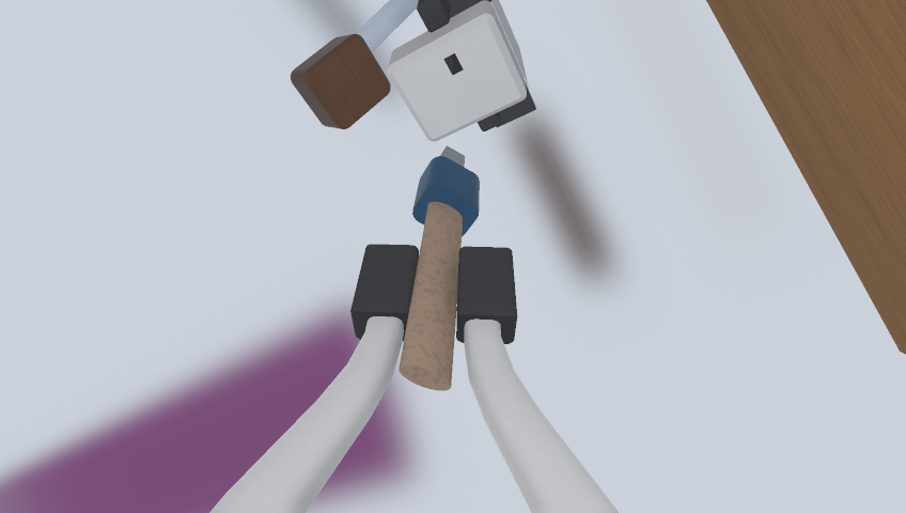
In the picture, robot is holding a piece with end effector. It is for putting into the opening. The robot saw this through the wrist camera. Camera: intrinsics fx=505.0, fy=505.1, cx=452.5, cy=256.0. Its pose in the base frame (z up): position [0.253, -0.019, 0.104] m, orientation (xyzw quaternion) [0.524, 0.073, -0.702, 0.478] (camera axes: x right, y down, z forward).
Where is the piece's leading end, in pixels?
(452, 155)

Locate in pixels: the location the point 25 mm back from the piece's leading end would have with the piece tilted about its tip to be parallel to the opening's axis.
(450, 217)

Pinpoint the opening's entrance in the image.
(453, 64)

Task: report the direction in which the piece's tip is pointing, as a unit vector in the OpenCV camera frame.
[0.05, -0.61, 0.79]

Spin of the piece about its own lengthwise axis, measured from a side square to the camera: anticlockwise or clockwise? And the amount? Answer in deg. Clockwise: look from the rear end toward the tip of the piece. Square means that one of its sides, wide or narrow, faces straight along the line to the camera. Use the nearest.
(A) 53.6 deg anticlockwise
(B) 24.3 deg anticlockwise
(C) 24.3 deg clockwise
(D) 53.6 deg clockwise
C

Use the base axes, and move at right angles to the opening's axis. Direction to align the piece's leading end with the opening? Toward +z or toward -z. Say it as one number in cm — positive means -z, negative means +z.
0.02

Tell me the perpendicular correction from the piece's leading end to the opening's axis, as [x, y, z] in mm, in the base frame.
[-0.1, 1.2, -0.2]

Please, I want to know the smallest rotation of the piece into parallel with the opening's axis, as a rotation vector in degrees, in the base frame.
[0, -1, -5]

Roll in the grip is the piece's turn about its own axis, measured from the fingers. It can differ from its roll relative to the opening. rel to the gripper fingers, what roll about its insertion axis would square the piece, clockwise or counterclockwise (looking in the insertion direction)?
counterclockwise

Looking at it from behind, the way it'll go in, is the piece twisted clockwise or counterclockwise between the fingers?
clockwise

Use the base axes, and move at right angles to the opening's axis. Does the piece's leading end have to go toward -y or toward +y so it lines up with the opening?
+y

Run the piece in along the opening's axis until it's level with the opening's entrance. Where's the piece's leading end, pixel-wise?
(455, 67)

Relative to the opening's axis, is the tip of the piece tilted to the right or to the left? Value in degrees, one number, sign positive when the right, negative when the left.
2.4

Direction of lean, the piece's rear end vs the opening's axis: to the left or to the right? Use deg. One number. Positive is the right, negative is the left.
-2.4

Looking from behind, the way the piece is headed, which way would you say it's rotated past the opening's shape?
Counterclockwise.

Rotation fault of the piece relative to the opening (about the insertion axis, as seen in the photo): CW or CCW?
CCW

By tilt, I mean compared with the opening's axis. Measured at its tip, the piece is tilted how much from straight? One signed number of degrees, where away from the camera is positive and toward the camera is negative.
+4.4°

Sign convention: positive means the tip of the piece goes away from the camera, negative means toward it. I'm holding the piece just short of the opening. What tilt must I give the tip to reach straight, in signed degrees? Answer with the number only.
-4.4

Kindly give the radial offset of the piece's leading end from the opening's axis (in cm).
0.12 cm

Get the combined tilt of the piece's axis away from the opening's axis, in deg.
5.0 deg
